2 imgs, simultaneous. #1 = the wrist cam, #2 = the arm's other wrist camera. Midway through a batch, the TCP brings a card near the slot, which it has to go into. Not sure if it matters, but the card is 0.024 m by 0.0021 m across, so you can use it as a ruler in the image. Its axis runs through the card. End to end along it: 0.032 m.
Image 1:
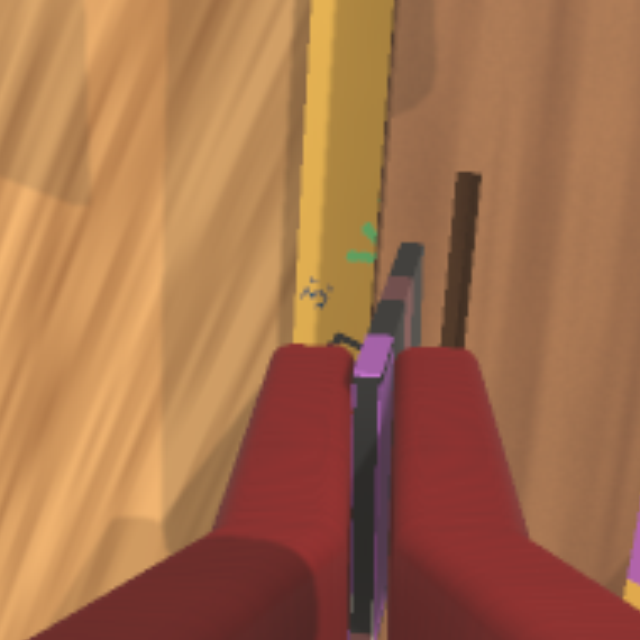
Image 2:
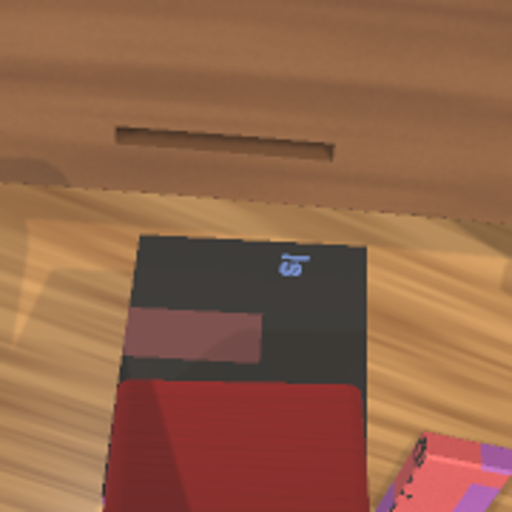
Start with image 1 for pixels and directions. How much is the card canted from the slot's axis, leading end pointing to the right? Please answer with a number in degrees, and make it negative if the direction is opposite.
7
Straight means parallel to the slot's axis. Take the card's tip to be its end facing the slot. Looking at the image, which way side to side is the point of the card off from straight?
Right
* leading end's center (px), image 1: (408, 362)
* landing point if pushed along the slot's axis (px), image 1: (407, 321)
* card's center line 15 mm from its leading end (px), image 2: (244, 360)
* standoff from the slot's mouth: 11.0 mm
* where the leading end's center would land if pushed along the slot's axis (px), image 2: (257, 180)
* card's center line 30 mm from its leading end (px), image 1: (367, 509)
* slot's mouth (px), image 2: (224, 143)
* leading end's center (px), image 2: (252, 245)
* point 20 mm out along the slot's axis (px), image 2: (211, 266)
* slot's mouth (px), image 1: (457, 287)
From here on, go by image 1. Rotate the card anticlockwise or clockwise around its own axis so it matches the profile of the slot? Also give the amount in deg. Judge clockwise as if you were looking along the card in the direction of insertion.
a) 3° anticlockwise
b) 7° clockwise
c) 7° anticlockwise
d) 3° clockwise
d
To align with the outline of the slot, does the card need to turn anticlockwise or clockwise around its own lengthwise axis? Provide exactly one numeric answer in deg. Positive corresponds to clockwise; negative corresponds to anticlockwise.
3
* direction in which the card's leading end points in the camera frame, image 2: [0.06, -0.80, 0.60]
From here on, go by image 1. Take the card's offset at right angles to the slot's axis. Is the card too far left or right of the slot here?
left
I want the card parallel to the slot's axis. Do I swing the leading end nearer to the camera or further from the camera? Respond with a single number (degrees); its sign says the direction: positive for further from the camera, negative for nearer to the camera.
-1
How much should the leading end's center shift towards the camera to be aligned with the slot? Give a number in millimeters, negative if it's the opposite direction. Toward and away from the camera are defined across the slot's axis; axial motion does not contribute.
3.1
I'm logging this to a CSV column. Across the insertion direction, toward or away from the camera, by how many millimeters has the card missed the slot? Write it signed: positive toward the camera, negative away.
-3.1
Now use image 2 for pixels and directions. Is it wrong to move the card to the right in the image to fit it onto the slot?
Yes
